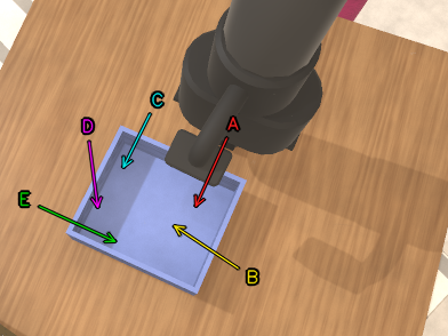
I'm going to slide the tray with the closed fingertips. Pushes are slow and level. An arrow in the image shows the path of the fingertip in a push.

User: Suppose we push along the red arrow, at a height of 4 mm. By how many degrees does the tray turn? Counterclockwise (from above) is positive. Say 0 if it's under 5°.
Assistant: -9
